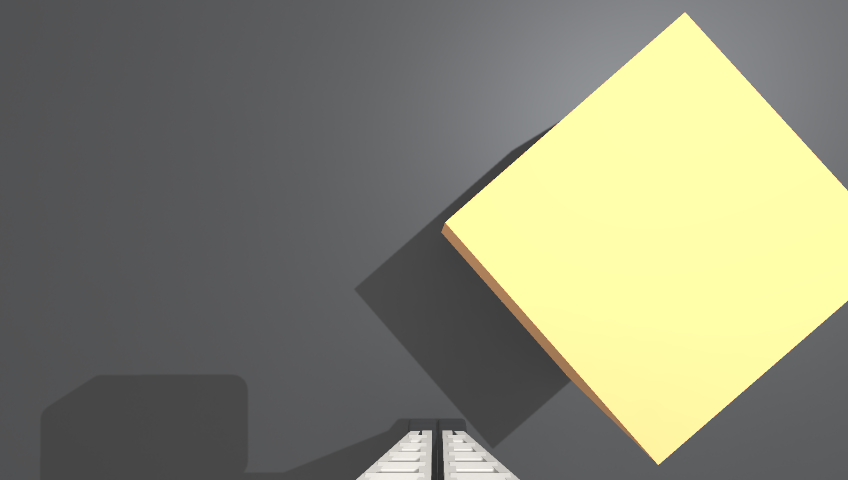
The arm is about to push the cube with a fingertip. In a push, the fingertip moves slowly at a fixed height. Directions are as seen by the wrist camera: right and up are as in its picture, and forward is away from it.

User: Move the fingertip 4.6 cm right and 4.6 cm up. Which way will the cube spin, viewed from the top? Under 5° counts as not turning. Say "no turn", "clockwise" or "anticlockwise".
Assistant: anticlockwise

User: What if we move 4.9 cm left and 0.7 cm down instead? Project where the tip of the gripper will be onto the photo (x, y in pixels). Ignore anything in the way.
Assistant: (267, 457)
